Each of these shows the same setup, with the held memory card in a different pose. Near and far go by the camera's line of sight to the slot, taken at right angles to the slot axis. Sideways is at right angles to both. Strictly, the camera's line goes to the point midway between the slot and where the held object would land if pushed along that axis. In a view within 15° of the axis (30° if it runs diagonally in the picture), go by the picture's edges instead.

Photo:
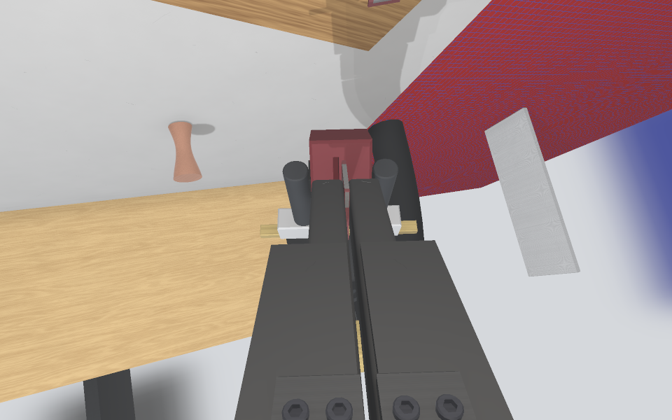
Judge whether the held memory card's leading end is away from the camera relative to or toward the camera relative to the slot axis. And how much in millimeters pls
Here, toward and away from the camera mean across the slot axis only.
0.1 mm toward
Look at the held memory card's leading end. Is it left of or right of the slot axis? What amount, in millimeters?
3.5 mm right
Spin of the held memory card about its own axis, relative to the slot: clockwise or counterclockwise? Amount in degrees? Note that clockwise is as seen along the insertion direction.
1 degree clockwise
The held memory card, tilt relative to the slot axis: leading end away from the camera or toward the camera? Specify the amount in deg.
8 degrees toward
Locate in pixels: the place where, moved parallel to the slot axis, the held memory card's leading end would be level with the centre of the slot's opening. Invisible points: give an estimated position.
(343, 180)

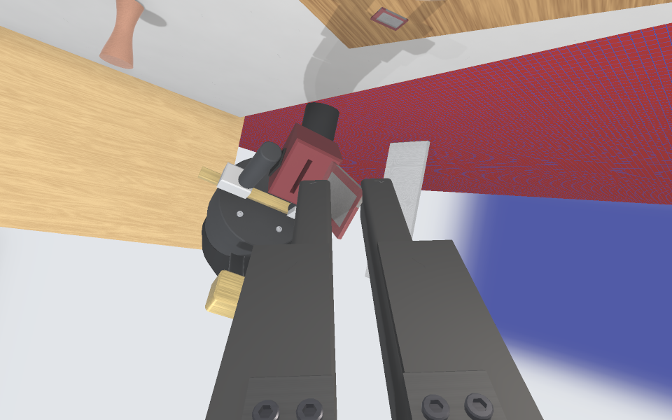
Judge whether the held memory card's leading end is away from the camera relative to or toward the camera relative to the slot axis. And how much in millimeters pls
16.0 mm toward
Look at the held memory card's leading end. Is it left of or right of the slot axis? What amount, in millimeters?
11.0 mm right
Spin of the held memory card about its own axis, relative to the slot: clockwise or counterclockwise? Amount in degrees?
0 degrees
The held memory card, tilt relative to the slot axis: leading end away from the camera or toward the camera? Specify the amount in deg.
4 degrees toward
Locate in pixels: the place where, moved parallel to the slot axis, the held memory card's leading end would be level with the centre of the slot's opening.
(316, 150)

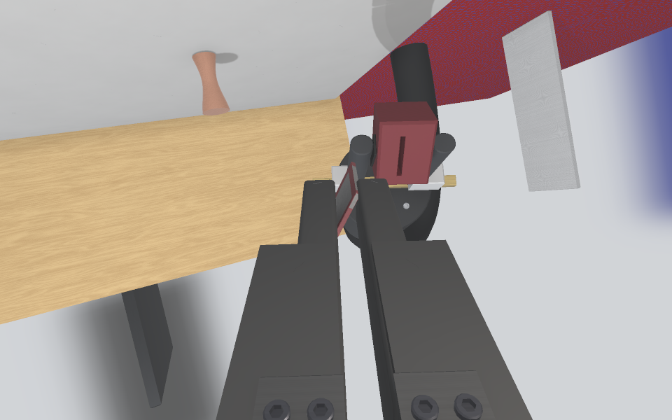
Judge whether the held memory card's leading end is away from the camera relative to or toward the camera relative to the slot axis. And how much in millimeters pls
9.3 mm toward
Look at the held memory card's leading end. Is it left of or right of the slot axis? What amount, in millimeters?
32.4 mm left
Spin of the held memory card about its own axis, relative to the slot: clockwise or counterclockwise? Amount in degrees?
24 degrees clockwise
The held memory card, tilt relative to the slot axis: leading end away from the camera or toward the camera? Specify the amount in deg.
5 degrees away
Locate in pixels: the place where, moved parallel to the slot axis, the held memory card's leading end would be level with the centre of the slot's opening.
(341, 155)

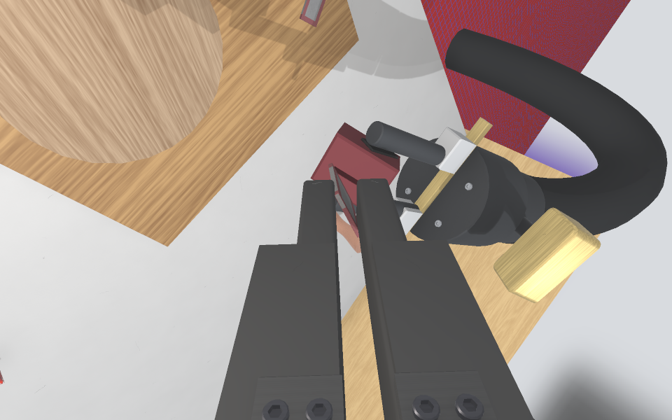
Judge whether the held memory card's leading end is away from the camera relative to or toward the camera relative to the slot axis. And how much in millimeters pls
4.9 mm toward
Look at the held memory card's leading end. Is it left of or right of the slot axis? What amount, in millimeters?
5.0 mm left
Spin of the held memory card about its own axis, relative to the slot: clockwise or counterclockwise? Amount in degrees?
35 degrees clockwise
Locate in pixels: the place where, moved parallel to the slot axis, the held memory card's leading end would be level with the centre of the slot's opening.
(347, 168)

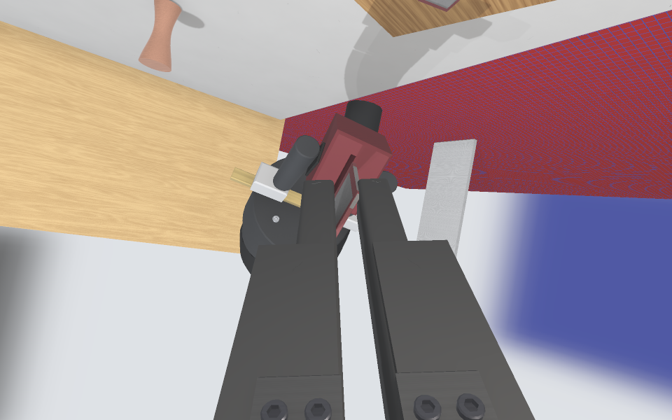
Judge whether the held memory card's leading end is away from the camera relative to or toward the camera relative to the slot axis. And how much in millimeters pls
0.1 mm toward
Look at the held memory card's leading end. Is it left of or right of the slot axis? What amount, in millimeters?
0.1 mm left
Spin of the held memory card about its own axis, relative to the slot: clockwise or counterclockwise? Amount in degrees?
0 degrees
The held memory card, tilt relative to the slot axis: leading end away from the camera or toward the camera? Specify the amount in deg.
0 degrees
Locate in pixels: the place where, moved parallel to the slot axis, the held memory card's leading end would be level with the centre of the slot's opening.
(342, 175)

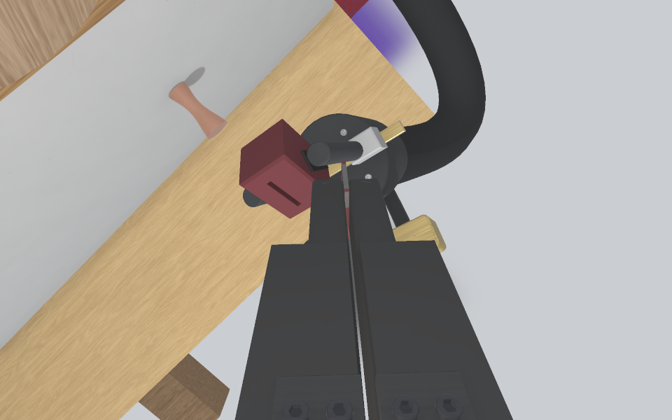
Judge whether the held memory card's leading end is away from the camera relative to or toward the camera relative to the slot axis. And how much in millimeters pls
14.2 mm toward
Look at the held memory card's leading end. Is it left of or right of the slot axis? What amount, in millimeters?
30.8 mm right
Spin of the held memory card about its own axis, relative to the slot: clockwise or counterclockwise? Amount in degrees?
36 degrees clockwise
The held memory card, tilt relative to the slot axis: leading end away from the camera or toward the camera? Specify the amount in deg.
20 degrees away
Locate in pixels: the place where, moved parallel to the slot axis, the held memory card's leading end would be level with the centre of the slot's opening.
(341, 169)

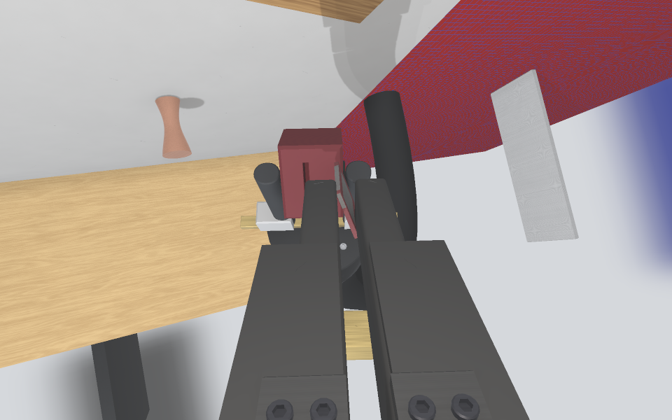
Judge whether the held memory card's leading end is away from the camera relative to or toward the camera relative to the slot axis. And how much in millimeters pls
2.4 mm toward
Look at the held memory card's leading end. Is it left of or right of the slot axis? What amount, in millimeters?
18.6 mm right
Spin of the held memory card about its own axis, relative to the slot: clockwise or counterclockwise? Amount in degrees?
19 degrees counterclockwise
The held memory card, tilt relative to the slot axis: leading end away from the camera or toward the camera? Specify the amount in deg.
2 degrees toward
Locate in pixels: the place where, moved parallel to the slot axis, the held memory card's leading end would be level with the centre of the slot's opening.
(344, 182)

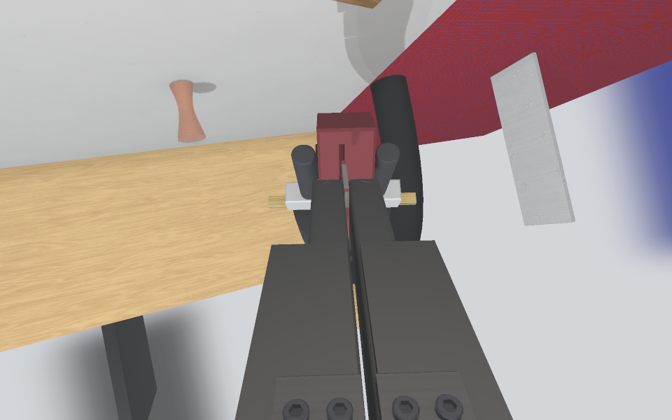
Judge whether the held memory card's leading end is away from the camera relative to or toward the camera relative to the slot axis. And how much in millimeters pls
0.0 mm
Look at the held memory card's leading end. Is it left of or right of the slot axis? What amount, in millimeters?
0.0 mm
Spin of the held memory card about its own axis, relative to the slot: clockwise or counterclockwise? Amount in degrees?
0 degrees
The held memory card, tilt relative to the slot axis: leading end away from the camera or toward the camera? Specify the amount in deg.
0 degrees
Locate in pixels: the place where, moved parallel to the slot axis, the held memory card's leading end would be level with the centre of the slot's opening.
(341, 166)
